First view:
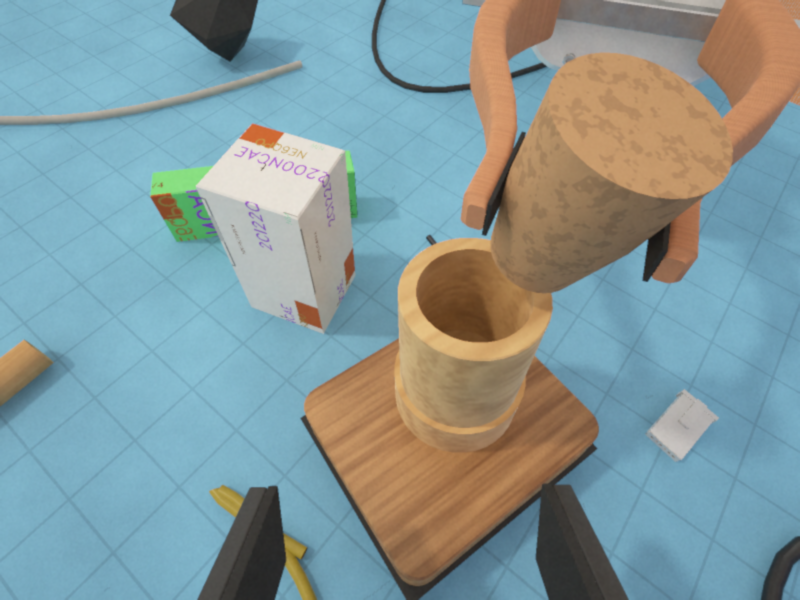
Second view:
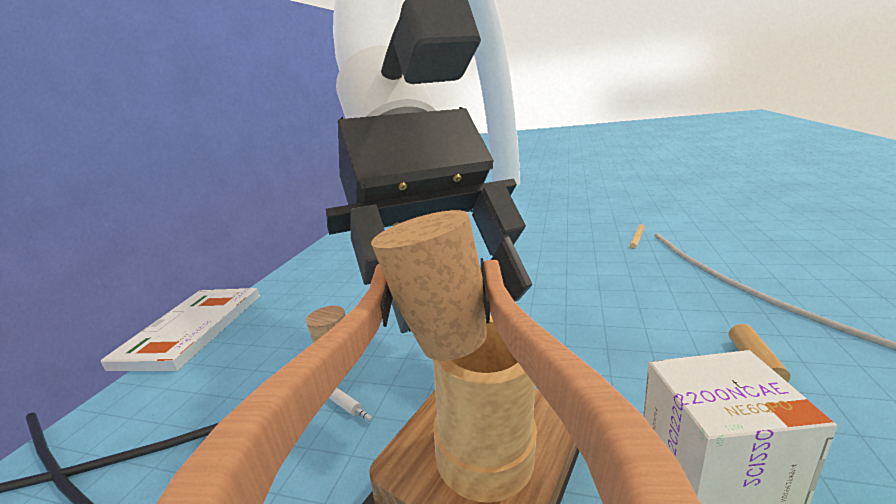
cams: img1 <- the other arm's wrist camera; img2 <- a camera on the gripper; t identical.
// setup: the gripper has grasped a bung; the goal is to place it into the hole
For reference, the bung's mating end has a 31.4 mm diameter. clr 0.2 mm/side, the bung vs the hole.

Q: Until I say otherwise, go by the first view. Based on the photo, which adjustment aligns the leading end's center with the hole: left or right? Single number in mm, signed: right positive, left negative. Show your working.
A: Leading end at (535, 251), hole at (474, 292)
Gap along the axis ≈ 10.8 mm
Pushed straight in, it lands at (526, 277)
Its miss has a component of 46.5 px right
Scale that way ≈ 3.74 px/mm
Offset = 46.5 / 3.74 = 12.4 mm
Final answer: -12.4

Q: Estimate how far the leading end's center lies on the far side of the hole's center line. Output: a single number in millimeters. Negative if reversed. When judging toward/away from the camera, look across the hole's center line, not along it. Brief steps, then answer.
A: The first view: leading end at (535, 251), hole at (474, 292)
The second view: leading end at (454, 340), hole at (484, 344)
Let g be the gap along the axis, d the offset away from the first view's camera, and s the offset to the right in the first view
s ≈ 12.4 mm
In the first view it looks 13.2 mm out along the axis: 0.62 g + 0.78 d - 0.06 s = 13.2
In the second view it looks 1.4 mm out along the axis: 0.78 g - 0.62 d - 0.1 s = 1.4
Solving: g = 10.8 mm, d = 9.3 mm
Final answer: 9.3

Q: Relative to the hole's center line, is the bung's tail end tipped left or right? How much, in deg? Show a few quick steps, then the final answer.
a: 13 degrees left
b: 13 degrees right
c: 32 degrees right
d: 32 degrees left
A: Leading end at (535, 251)
30 mm back along its center line: (597, 173)
If it were straight, that would be at (568, 151)
The difference has a component of 33.6 px right
At about 5.2 px/mm, that's 33.6 / 5.2 = 6.5 mm
Its tail end leans asin(6.5 / 30) = 13° that way, so its leading end points left
Final answer: b

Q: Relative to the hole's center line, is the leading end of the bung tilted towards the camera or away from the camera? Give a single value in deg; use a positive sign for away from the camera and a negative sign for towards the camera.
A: 8
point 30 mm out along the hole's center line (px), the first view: (490, 208)
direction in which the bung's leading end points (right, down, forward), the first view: [-0.15, 0.42, 0.90]
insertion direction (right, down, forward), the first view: [0.02, 0.59, 0.81]
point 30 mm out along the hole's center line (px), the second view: (484, 279)
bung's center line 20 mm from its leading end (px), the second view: (439, 291)
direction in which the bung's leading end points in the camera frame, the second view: [0.26, 0.91, 0.31]
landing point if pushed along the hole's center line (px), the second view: (455, 363)

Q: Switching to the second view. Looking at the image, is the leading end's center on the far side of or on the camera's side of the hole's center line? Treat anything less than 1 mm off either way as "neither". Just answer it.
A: camera's side

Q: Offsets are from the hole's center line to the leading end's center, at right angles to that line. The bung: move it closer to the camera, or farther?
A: Farther
